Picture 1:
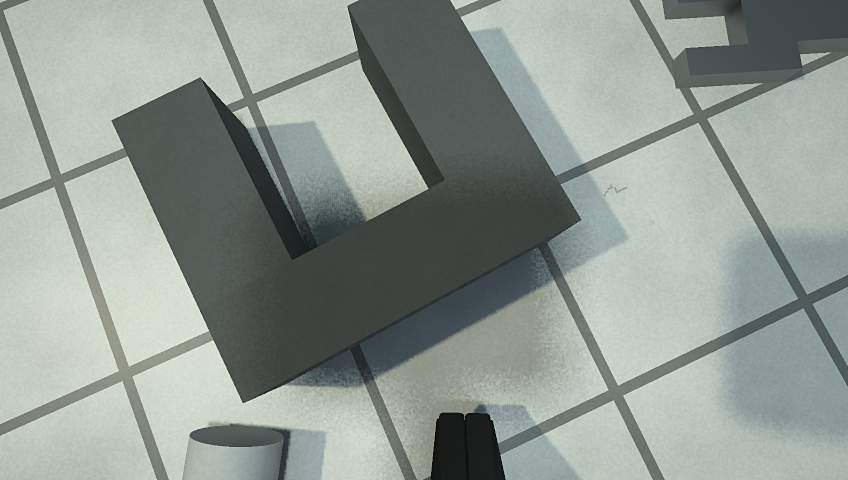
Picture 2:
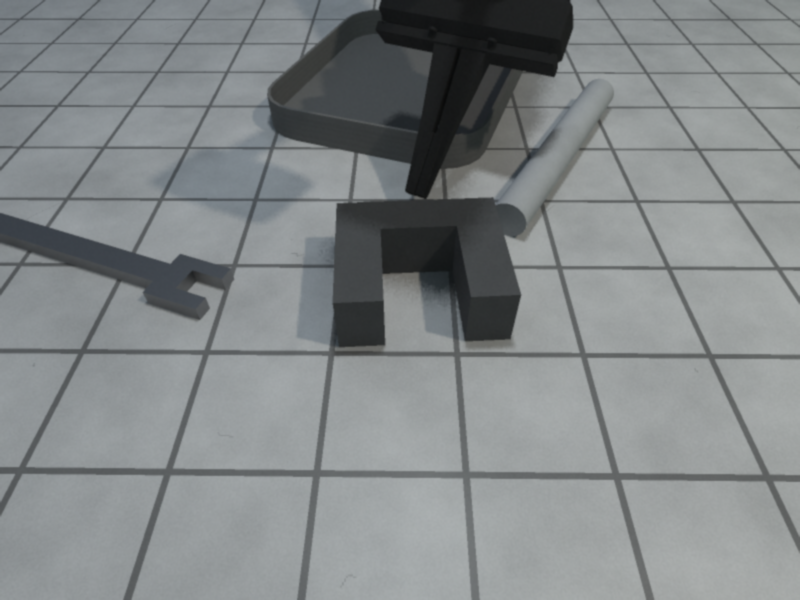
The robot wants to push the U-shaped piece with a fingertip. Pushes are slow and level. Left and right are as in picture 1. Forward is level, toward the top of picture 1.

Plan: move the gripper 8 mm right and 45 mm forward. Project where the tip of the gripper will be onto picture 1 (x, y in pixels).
(492, 229)

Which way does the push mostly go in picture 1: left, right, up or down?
up

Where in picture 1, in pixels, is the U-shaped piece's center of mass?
(361, 204)

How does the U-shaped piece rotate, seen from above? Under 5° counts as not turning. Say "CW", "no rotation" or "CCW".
CCW

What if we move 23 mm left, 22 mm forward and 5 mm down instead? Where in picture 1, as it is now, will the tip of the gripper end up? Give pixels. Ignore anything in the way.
(369, 323)

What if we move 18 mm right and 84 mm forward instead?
(529, 84)
